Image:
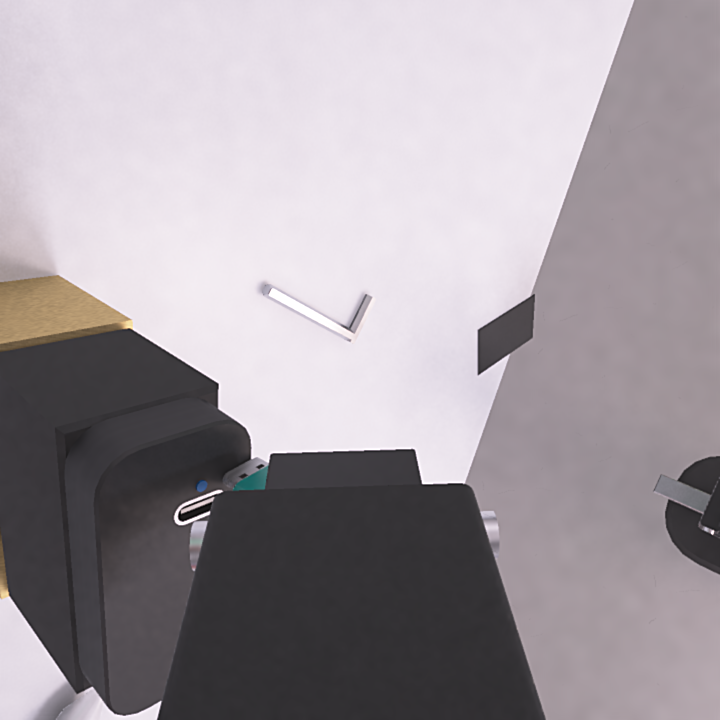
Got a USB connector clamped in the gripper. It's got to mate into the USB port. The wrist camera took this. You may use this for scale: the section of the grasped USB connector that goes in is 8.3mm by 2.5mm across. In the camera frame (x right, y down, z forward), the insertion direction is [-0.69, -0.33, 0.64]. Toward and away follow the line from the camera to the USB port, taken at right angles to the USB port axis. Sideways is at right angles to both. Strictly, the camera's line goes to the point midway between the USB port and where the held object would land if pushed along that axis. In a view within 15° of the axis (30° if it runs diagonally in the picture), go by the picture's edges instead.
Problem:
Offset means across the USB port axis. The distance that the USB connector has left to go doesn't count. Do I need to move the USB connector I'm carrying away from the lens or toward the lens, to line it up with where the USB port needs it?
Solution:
I need to move it toward the lens.
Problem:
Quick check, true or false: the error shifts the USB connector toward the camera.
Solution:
False
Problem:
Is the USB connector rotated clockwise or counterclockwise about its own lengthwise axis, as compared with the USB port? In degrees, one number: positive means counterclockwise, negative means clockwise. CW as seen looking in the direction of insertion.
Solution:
+8
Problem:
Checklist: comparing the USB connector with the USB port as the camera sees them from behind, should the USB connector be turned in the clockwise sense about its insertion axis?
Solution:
Yes
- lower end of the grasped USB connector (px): [241, 470]
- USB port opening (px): [200, 507]
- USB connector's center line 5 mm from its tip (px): [258, 480]
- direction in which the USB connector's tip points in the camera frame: [-0.71, -0.25, 0.65]
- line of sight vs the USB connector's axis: 44°
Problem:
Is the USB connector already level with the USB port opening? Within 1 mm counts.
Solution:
yes
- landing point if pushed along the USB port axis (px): [240, 469]
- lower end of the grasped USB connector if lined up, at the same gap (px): [201, 508]
